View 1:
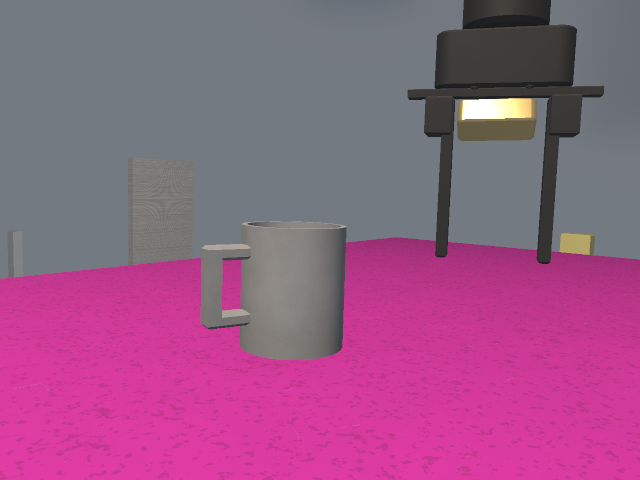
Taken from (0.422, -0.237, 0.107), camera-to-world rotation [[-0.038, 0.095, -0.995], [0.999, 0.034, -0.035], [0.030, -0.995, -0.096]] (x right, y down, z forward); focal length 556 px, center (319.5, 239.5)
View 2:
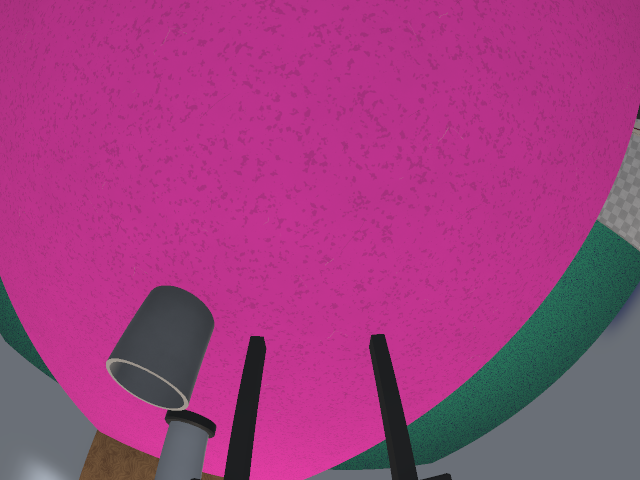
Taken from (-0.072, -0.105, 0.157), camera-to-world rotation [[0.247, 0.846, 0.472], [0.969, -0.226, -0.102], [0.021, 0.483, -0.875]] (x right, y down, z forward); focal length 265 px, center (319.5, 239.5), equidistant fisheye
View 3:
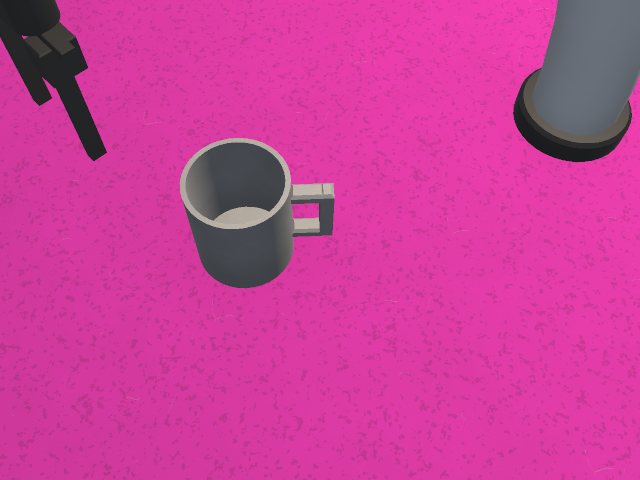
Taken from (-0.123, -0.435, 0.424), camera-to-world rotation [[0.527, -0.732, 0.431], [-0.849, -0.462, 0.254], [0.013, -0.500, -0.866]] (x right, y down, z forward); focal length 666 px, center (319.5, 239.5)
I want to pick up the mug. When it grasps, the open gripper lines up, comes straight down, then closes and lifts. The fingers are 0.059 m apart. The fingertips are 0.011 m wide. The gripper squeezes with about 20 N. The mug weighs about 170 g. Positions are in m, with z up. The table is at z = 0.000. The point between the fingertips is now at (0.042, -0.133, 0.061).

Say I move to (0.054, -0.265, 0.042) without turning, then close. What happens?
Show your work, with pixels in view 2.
Open fingertips: (136, 343) and (194, 352)
Their height above the table: 0.042 m
Way in: a finger hits the mug at (183, 397).
Answer: A finger hits the mug on the way in.

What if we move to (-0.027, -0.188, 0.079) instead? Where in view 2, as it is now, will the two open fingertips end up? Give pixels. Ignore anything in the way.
(110, 281) and (216, 288)

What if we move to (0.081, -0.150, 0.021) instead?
(270, 335) and (346, 335)
